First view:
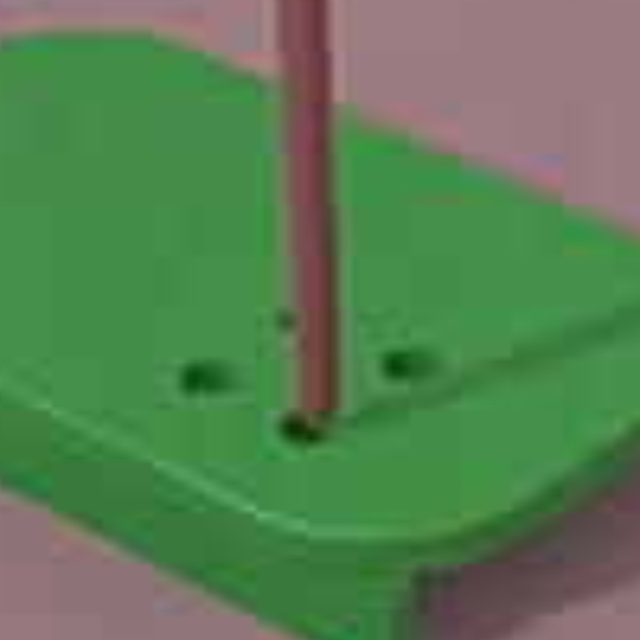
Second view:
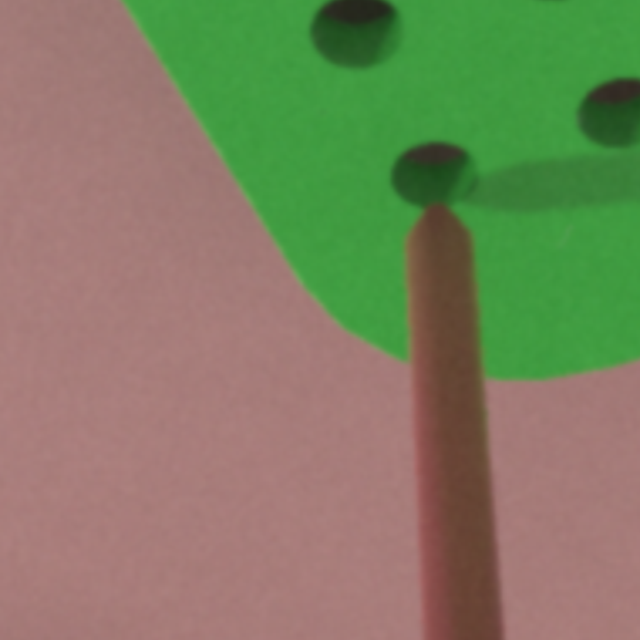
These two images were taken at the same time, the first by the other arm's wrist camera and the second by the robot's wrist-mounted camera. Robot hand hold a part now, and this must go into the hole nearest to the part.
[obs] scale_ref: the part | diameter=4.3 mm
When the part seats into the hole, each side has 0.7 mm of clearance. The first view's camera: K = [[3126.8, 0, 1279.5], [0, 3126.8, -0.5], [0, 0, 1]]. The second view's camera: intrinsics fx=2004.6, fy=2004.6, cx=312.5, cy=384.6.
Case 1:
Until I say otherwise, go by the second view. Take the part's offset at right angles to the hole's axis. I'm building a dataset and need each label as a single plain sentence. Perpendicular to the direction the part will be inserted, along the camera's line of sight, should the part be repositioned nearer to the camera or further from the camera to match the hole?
It should be repositioned nearer to the camera.
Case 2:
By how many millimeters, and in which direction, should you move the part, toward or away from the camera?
1.8 mm toward the camera
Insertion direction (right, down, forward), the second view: [0.00, -0.73, 0.68]
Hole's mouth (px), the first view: (311, 426)
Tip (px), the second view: (437, 215)
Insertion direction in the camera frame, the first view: [-0.10, 0.89, 0.45]
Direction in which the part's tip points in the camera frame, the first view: [-0.10, 0.89, 0.45]
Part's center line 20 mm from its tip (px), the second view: (452, 457)
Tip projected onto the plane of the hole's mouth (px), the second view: (436, 197)
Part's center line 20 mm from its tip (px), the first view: (311, 224)
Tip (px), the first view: (320, 419)
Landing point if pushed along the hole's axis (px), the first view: (321, 435)
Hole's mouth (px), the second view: (434, 175)
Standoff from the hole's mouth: 1.7 mm
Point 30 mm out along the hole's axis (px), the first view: (297, 130)
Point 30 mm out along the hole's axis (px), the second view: (458, 555)
